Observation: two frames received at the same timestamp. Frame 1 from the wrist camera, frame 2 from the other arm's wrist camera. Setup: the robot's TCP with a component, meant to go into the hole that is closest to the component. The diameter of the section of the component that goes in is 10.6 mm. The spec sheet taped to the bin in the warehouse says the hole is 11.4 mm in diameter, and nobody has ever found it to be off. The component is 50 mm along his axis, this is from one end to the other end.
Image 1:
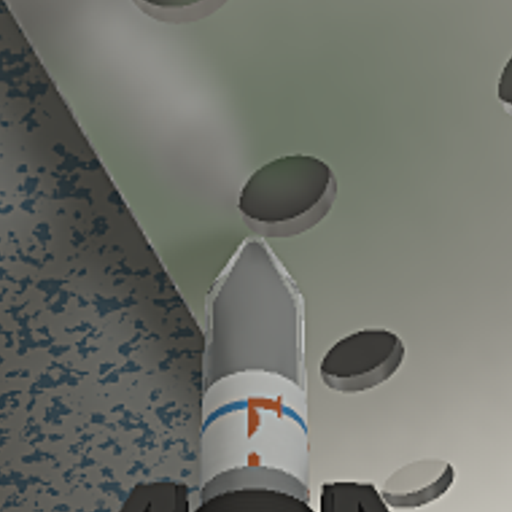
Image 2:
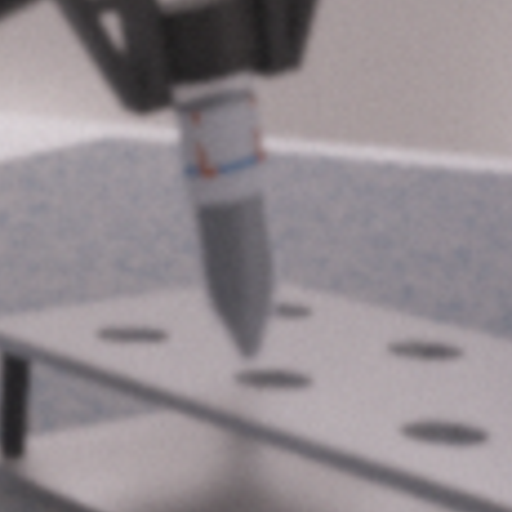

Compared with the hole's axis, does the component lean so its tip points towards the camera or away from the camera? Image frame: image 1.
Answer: away
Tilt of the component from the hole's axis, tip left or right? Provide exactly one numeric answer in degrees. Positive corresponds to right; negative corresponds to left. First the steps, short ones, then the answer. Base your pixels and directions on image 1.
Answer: Tip at (254, 244)
30 mm back along its center line: (254, 450)
If it were straight, that would be at (327, 443)
The difference has a component of 69.9 px left
At about 10.04 px/mm, that's 69.9 / 10.04 = 7.0 mm
Its back end leans asin(7.0 / 30) = 13° that way, so its tip points right
Answer: +13
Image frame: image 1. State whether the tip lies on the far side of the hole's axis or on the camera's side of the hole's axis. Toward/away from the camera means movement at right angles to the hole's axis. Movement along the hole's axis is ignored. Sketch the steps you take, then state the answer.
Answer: Image 1: tip at (254, 244), hole at (288, 197)
Image 2: tip at (251, 361), hole at (273, 379)
Let g be the gap along the axis, d the offset away from image 1's camera, and s the offset to the right in image 1
s ≈ -5.4 mm
In image 1 it looks 3.2 mm out along the axis: 0.67 g + 0.74 d + 0.02 s = 3.2
In image 2 it looks 2.3 mm out along the axis: 0.97 g - 0.19 d + 0.17 s = 2.3
Solving: g = 3.6 mm, d = 1.2 mm
Answer: far side
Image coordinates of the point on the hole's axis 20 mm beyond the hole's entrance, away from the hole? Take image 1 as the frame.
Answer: (337, 321)
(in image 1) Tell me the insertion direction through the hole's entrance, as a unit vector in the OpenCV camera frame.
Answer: [-0.24, -0.80, 0.55]
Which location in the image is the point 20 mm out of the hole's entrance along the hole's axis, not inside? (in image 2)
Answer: (288, 238)
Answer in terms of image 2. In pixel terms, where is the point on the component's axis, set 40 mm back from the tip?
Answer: (211, 73)
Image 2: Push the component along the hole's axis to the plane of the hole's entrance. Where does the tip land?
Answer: (248, 386)
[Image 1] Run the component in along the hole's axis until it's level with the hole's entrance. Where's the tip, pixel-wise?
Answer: (246, 223)
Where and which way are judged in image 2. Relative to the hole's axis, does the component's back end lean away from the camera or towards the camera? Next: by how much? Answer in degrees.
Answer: towards, 6 deg
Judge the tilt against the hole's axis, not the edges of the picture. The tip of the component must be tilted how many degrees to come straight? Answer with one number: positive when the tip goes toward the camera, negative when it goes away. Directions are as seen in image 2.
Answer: +6°
